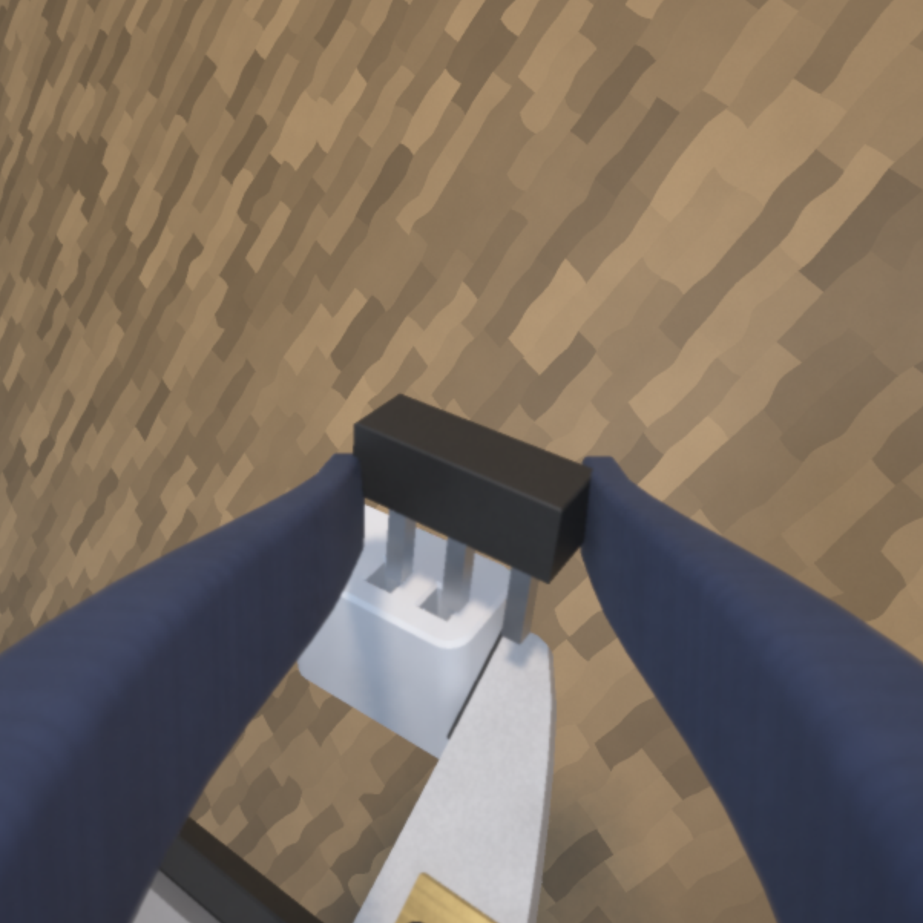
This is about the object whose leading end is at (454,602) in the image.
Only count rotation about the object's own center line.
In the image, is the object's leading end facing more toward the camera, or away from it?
away
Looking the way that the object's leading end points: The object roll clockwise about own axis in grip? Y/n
yes
